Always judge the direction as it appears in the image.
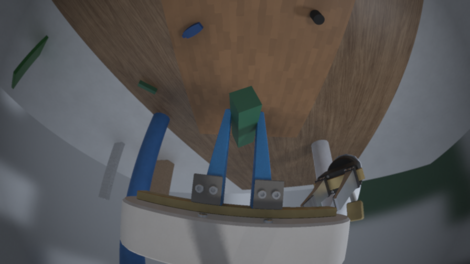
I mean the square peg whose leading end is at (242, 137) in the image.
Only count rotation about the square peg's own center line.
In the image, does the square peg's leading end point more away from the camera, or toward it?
Away
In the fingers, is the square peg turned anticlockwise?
Yes
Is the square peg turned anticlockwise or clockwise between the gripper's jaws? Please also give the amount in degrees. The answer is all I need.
Anticlockwise, 28 degrees
